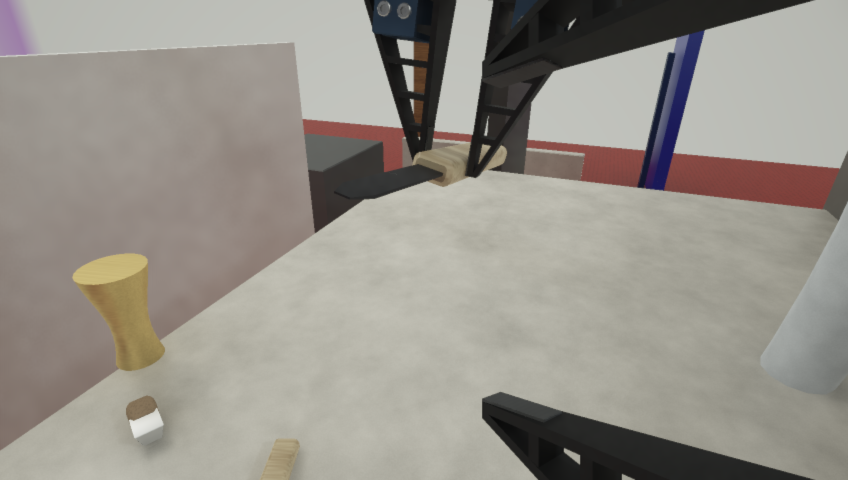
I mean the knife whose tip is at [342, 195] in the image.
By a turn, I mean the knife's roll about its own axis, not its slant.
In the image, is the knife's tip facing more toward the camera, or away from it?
Toward

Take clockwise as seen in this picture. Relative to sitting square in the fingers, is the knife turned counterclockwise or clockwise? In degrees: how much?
Clockwise, 6 degrees

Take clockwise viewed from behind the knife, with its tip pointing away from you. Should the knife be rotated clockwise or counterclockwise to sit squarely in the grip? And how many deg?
Clockwise, 6 degrees

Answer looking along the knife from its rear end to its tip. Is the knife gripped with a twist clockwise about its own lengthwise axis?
No
